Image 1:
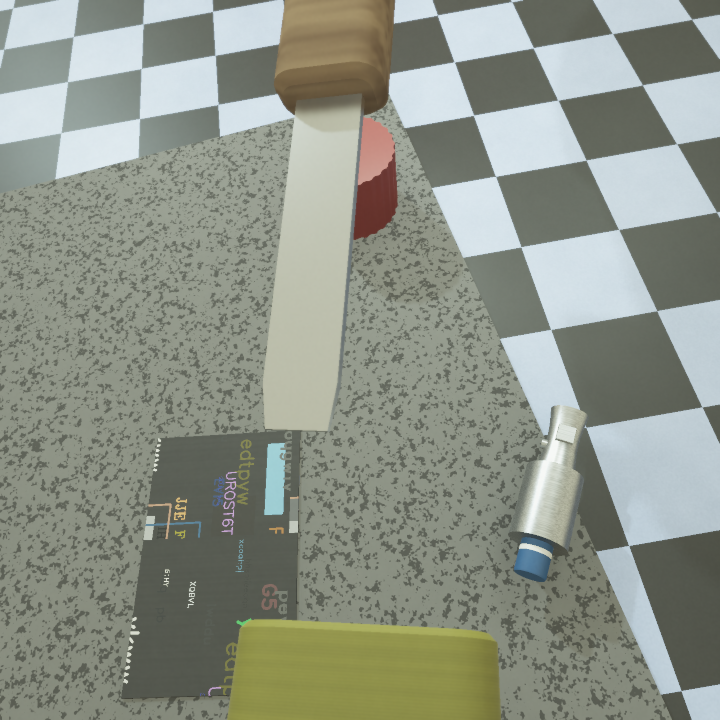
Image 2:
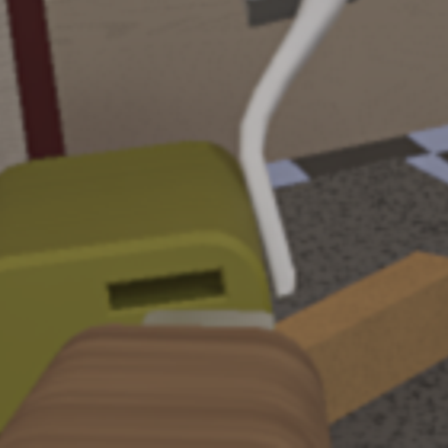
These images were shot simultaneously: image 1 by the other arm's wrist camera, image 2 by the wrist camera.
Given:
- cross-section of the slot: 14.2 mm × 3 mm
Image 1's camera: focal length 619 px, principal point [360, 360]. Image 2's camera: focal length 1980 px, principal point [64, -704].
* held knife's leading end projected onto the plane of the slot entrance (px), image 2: [203, 228]
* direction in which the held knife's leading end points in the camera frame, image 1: [-0.07, 0.96, -0.27]
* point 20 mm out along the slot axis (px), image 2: [169, 355]

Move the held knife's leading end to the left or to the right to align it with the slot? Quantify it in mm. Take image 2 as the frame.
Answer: 5.2 mm left

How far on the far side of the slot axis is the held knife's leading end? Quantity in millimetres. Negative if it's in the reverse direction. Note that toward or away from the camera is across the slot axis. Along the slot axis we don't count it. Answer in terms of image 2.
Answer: -7.0

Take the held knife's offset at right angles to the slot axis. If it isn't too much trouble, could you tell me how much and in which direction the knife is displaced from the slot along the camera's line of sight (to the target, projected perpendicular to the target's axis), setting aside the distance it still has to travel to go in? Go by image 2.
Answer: 7.0 mm toward the camera
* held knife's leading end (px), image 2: [212, 316]
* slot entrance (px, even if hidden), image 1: [320, 625]

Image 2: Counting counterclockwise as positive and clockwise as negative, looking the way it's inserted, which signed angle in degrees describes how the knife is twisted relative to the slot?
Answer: -7°

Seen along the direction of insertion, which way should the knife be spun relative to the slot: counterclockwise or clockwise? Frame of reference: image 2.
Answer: It should be spun counterclockwise.
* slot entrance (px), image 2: [165, 291]

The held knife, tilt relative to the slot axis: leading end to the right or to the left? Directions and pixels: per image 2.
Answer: right

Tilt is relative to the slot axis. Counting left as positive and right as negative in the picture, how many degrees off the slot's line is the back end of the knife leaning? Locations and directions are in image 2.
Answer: 3°

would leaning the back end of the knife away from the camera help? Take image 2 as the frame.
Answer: yes

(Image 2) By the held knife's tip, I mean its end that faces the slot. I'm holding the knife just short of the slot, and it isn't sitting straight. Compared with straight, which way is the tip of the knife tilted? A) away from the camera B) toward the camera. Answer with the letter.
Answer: A
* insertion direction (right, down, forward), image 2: [0.03, 0.14, 0.99]
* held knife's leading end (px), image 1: [296, 430]
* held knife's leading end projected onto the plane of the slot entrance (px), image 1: [275, 618]
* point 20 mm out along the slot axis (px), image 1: [331, 497]
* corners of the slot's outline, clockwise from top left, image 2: [107, 286], [221, 271], [224, 297], [110, 312]
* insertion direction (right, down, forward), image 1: [-0.06, 0.87, -0.48]
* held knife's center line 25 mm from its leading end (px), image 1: [310, 291]

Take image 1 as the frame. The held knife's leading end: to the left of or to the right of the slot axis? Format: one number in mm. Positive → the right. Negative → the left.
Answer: -6.8

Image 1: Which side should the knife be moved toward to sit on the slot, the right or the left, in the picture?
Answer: right
